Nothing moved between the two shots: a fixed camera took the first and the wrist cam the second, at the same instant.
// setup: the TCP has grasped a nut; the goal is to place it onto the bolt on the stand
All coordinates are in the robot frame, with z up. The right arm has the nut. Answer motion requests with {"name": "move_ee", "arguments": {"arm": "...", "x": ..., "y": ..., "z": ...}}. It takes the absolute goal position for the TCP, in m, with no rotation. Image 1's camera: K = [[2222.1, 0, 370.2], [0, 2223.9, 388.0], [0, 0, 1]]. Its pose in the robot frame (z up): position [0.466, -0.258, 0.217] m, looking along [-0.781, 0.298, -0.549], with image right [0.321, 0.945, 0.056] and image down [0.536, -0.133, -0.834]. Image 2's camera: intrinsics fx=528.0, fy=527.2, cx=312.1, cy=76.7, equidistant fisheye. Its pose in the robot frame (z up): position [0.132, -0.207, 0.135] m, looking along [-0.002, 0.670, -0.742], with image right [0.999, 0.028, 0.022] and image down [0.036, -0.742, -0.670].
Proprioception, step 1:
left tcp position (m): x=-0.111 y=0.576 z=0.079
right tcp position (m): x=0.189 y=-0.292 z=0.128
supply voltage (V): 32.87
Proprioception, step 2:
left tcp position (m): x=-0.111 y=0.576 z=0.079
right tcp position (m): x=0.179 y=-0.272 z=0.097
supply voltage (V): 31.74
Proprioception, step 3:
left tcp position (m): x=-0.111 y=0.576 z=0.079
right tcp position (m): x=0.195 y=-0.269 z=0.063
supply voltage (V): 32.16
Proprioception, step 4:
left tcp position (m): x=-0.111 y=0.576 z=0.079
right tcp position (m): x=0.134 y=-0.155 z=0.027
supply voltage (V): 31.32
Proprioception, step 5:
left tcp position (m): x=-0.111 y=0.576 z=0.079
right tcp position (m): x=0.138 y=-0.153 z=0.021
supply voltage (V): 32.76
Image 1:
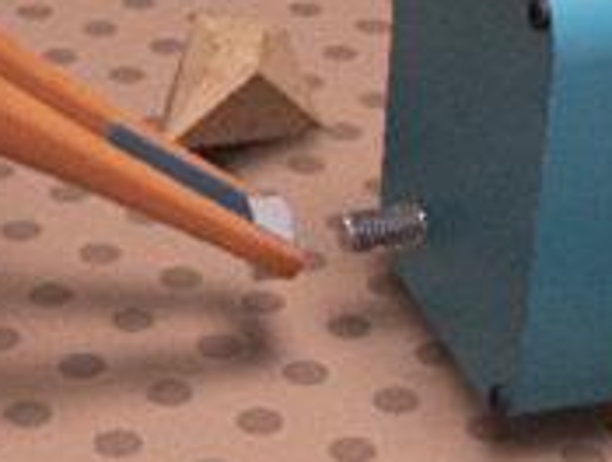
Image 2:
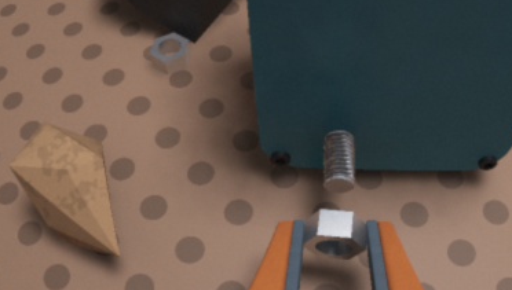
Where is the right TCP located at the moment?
x=0.138 y=-0.153 z=0.021
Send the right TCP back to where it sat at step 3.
{"name": "move_ee", "arguments": {"arm": "right", "x": 0.195, "y": -0.269, "z": 0.063}}
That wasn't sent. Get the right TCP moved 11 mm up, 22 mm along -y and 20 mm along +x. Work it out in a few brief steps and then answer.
Now at x=0.138 y=-0.153 z=0.021
Move by x=0.020 y=-0.022 z=0.011
x: 0.138 + 0.020 = 0.158
y: -0.153 - 0.022 = -0.175
z: 0.021 + 0.011 = 0.032
So: {"name": "move_ee", "arguments": {"arm": "right", "x": 0.158, "y": -0.175, "z": 0.032}}
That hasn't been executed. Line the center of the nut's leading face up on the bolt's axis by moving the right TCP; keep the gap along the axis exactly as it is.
{"name": "move_ee", "arguments": {"arm": "right", "x": 0.139, "y": -0.153, "z": 0.021}}
